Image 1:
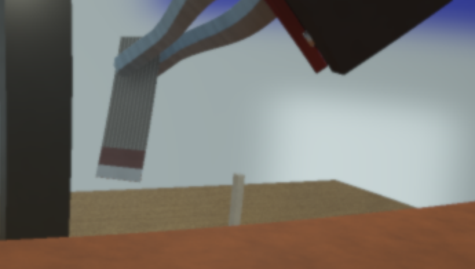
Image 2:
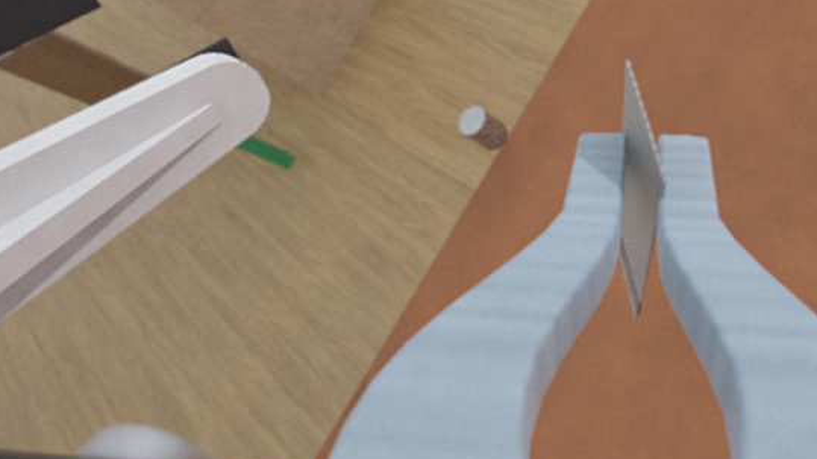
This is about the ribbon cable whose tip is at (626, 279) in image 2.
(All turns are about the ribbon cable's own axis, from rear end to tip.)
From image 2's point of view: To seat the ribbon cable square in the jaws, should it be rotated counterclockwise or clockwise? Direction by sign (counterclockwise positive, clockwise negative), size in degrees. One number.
-17
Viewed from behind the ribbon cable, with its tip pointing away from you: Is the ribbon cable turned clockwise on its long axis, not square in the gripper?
no
